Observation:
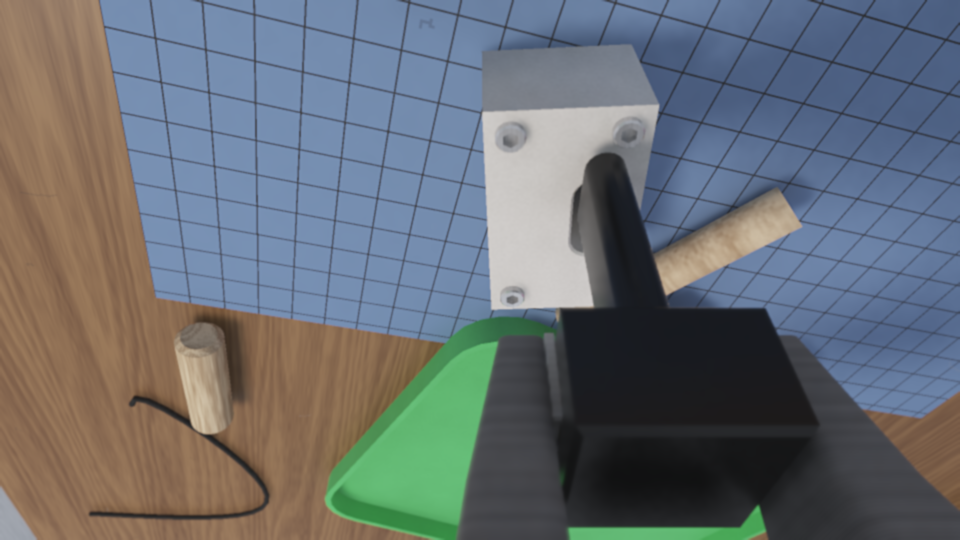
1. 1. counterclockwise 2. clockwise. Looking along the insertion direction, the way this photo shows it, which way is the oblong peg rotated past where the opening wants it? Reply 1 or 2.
2
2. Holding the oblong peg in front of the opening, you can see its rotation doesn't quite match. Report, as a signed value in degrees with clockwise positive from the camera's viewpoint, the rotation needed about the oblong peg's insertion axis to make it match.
-3 degrees
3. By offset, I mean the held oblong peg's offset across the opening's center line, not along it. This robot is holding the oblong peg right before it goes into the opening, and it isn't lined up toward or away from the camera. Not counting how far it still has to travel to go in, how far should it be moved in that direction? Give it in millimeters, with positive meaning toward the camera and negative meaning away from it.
-9.6 mm
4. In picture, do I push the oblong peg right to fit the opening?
No
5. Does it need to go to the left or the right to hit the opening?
left
